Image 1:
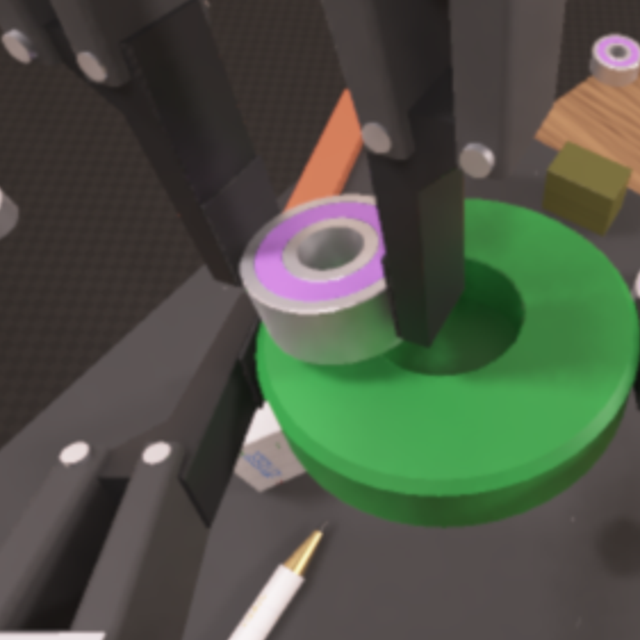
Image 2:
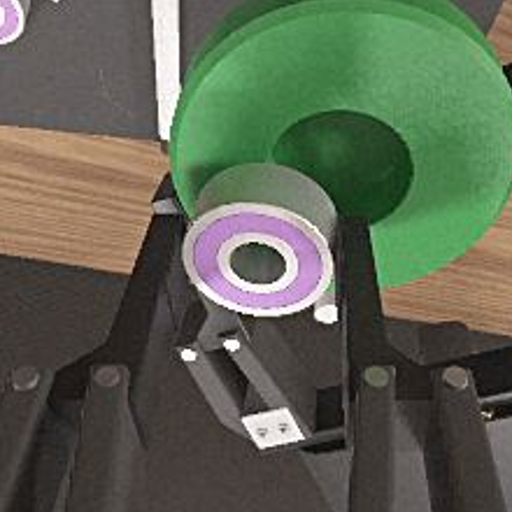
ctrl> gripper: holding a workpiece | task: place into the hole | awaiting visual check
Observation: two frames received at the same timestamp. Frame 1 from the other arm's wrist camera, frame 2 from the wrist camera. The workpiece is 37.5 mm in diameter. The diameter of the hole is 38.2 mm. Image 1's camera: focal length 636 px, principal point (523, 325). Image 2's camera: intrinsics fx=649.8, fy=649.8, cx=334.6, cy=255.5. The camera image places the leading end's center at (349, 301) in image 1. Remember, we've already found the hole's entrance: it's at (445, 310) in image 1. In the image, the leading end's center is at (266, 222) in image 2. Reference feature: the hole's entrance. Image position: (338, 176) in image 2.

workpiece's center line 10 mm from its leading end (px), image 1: (338, 269)
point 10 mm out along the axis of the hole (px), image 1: (442, 282)
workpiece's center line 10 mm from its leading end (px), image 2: (261, 247)
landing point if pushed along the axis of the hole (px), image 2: (268, 206)
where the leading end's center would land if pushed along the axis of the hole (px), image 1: (354, 319)

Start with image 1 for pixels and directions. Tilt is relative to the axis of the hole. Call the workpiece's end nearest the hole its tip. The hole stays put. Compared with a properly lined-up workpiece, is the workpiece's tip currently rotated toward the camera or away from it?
The tip is rotated 3° toward the camera.

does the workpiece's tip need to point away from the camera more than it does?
yes

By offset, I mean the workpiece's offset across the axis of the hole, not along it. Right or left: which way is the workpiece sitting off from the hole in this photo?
left

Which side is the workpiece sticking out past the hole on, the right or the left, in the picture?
left

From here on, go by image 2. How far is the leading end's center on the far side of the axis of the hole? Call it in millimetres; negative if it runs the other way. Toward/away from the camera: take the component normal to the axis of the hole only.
11

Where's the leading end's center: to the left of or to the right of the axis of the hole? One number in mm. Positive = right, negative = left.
-19

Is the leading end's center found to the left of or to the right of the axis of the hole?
left
